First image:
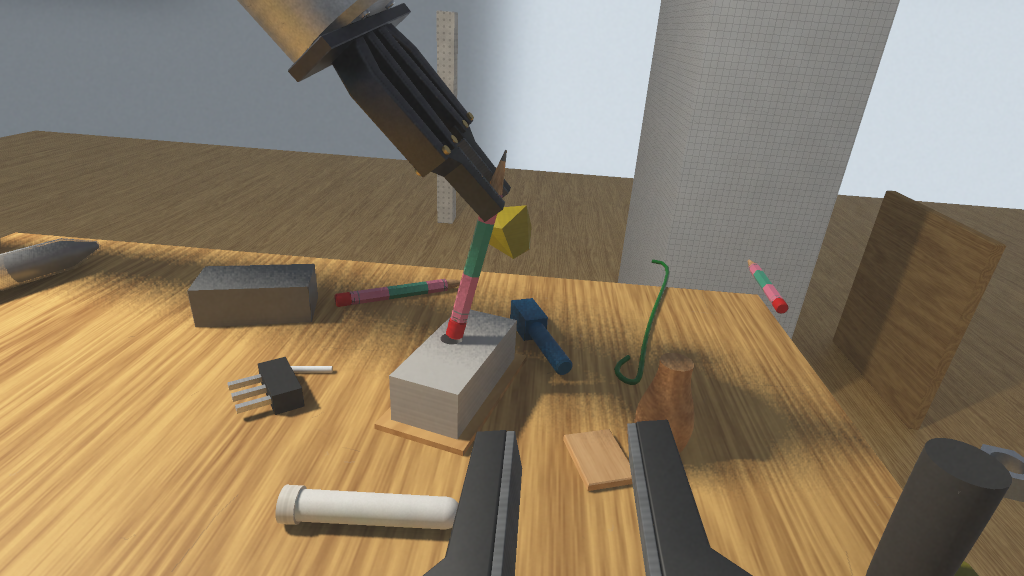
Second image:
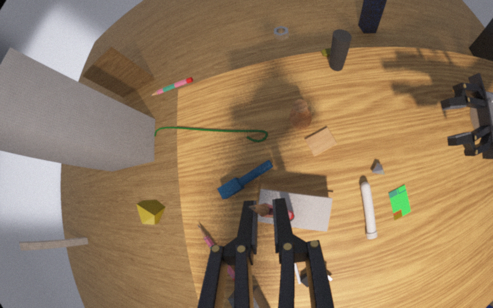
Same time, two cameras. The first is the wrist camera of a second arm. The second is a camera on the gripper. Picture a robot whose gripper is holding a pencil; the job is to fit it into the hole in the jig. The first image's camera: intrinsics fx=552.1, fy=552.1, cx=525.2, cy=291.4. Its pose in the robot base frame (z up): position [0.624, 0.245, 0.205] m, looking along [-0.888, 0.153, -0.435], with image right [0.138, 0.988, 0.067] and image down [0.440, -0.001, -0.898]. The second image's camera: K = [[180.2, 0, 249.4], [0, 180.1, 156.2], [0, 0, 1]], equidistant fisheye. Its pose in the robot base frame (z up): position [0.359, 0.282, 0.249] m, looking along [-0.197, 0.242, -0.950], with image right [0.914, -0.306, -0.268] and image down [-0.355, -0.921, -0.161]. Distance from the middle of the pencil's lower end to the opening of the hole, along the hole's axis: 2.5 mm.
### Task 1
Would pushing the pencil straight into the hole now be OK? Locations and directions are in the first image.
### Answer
Not yet. Swing the pencil's rear end 14° to the left and 6° toward the viewer, pivoting on its leading end. Move the pencil 1 mm to the left and 2 mm away from the viewer. Then push it straight in.

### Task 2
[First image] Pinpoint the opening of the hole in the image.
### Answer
[451, 338]

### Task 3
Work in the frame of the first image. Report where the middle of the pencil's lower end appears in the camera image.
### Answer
[453, 336]

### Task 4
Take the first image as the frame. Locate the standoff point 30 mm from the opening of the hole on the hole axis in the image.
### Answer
[452, 293]

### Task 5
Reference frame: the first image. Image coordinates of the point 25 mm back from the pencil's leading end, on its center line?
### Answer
[464, 298]

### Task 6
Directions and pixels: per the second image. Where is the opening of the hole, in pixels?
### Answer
[288, 216]

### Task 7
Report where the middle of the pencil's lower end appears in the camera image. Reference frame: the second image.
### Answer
[289, 215]

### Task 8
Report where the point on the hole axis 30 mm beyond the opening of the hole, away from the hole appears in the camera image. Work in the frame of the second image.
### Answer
[287, 220]

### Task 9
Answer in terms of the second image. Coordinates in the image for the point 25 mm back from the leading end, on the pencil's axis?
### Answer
[284, 214]

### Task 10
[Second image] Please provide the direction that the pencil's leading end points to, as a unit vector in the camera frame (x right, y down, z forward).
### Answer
[0.42, 0.34, 0.84]

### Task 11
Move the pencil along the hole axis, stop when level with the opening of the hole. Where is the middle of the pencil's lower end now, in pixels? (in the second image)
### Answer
[289, 214]

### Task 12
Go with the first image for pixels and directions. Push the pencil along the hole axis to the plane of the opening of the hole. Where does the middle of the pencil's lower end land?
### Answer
[453, 339]

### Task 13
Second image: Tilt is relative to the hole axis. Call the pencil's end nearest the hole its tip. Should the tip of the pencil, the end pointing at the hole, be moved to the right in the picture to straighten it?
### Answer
No
